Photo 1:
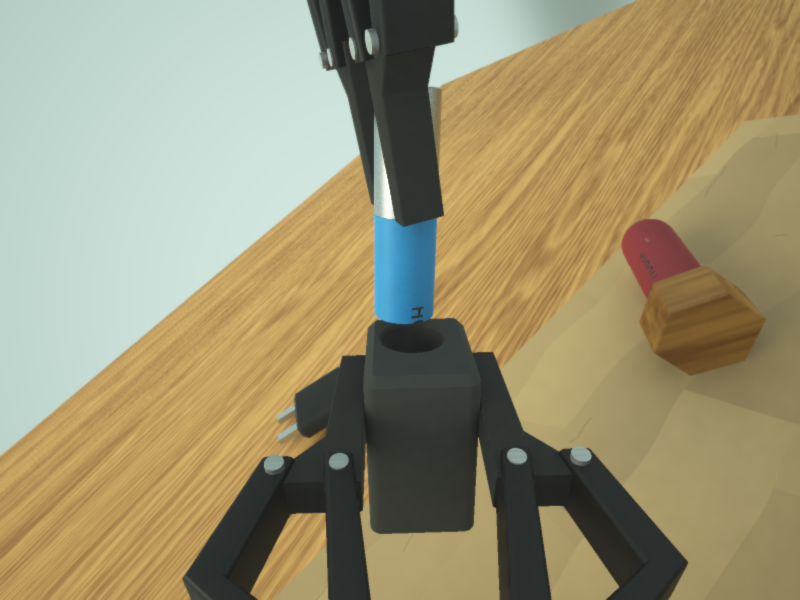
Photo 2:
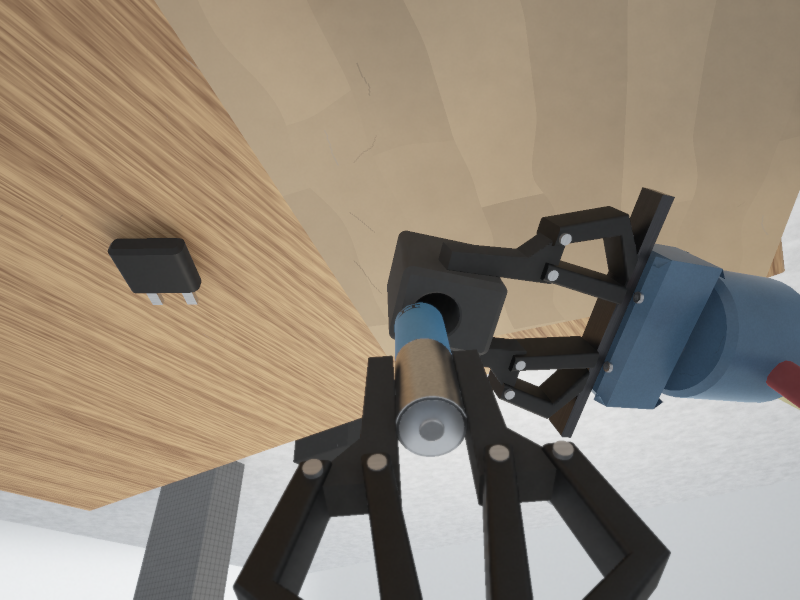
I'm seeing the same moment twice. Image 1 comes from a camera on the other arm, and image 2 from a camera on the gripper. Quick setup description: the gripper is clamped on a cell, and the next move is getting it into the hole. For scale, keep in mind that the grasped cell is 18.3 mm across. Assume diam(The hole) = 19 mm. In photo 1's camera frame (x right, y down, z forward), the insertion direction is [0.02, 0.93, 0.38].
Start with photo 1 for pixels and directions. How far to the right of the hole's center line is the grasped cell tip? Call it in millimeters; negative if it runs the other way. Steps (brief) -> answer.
Tip at x=403, y=313, hole at x=412, y=336
Gap along the axis ≈ 5.1 mm
Pushed straight in, it lands at x=404, y=328
Its miss has a component of 8.4 px to the left
Scale that way ≈ 3.23 px/mm
Offset = 8.4 / 3.23 = 2.6 mm
=> -2.6
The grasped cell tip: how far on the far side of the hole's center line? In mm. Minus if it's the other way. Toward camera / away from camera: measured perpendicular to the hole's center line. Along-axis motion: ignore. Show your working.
Photo 1: tip at x=403, y=313, hole at x=412, y=336
Photo 2: tip at x=419, y=325, hole at x=435, y=316
Let g be the gap along the axis, d the offset away from photo 1's camera, and s the offset to the right in photo 1
s ≈ -2.6 mm
In photo 1 it looks 7.3 mm out along the axis: 0.9 g + 0.44 d = 7.3
In photo 2 it looks -6.6 mm across the axis (right is positive): -0.88 d + 0.48 s = -6.6
Solving: g = 5.1 mm, d = 6.1 mm
=> +6.1
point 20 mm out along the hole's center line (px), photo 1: x=412, y=274
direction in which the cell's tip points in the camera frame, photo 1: [-0.01, 0.94, 0.34]
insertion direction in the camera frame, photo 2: [-0.04, -0.39, 0.92]
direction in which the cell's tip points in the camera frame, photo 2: [-0.01, -0.35, 0.93]
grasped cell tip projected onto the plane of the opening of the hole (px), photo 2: x=418, y=319
